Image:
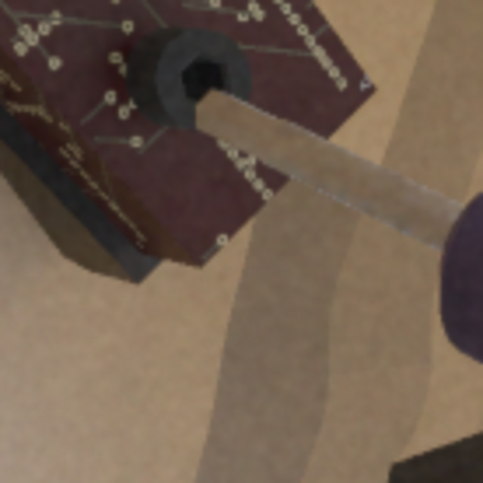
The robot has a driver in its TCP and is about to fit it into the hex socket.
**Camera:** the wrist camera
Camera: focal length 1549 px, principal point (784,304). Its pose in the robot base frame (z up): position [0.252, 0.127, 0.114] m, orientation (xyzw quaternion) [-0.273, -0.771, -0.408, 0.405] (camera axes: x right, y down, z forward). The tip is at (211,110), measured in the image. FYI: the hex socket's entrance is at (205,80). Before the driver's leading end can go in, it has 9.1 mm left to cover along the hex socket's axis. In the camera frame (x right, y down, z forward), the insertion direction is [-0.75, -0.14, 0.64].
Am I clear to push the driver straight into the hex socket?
Not yet. Tilt the driver's back end 14 deg toward the top of the picture and 13 deg to the near side, pivoting on its tip. Move the driver 3 mm toward the top of the picture and 4 mm to the far side. Then guide it straight in.
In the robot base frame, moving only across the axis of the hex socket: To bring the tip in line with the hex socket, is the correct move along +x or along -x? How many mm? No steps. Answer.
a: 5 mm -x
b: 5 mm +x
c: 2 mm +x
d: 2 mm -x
a
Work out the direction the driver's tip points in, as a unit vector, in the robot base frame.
[-0.03, 0.08, -1.00]
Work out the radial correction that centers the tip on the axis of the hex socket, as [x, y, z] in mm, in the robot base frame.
[-5.0, 1.0, 0.3]
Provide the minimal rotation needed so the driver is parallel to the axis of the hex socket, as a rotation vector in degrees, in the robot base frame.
[19, -3, -1]
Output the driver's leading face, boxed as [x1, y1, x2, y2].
[194, 89, 229, 131]
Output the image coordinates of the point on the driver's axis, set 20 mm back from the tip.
(346,176)
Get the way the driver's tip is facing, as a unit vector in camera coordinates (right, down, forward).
[-0.82, -0.38, 0.42]
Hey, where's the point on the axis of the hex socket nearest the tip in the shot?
(248,84)
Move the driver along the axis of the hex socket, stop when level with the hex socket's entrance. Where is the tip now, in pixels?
(168,105)
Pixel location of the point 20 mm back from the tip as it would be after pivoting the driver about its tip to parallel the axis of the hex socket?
(318,123)
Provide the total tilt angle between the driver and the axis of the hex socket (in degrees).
19
